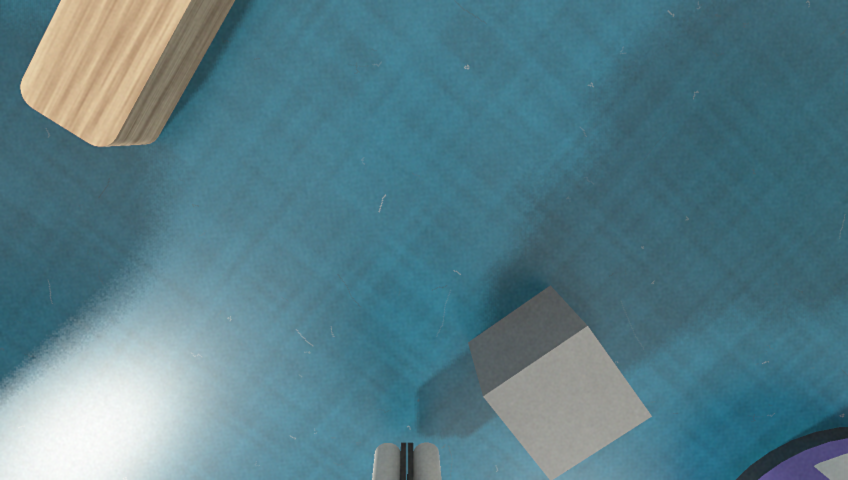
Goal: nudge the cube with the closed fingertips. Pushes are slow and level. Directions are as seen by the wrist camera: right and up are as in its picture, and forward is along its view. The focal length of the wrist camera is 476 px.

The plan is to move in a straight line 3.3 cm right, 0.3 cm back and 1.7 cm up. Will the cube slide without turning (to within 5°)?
No.

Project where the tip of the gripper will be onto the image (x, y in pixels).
[528, 410]

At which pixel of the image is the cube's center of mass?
[550, 375]
